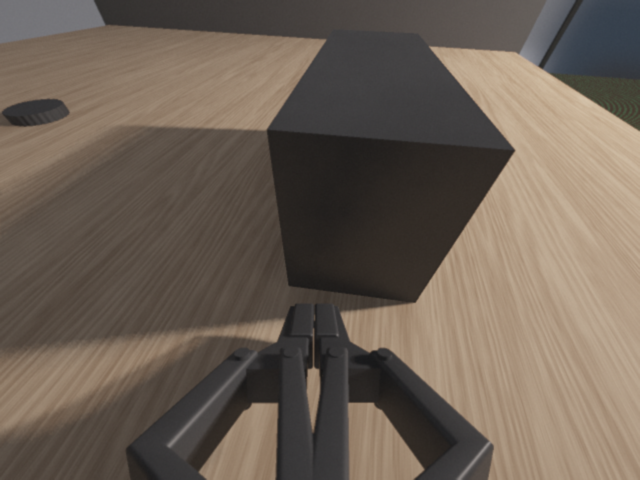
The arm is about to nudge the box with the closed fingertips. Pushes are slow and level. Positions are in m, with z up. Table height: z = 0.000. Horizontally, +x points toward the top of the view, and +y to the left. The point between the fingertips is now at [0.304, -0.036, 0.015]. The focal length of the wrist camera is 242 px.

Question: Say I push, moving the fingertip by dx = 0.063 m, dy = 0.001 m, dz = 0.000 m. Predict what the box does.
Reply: It slides, and turns clockwise by about 5° (seen from above).

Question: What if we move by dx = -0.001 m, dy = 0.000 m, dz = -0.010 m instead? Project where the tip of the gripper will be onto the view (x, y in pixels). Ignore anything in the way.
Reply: [313, 328]

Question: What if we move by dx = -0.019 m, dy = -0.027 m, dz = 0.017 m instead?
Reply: [385, 349]
